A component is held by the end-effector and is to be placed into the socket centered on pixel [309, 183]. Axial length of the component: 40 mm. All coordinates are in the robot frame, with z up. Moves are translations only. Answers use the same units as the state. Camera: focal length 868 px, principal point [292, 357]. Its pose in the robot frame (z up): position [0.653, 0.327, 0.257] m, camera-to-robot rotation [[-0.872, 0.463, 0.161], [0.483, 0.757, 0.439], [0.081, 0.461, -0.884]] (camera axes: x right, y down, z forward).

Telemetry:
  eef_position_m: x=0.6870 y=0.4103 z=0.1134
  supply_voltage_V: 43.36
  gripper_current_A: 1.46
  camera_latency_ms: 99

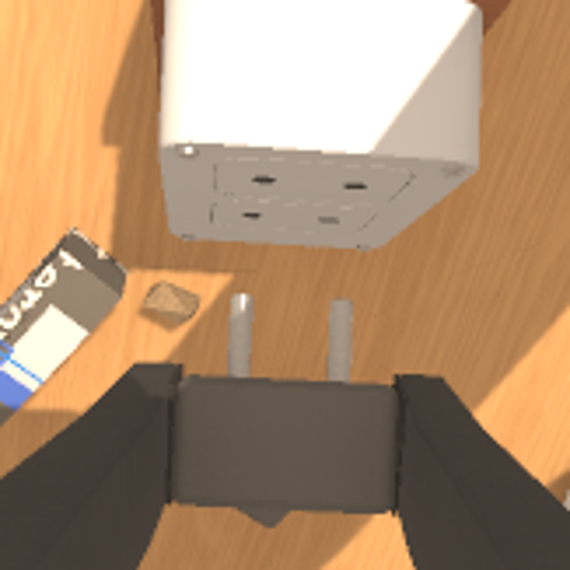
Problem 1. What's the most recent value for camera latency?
99 ms
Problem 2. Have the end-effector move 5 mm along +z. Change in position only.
x=0.0000 y=0.0000 z=0.0050
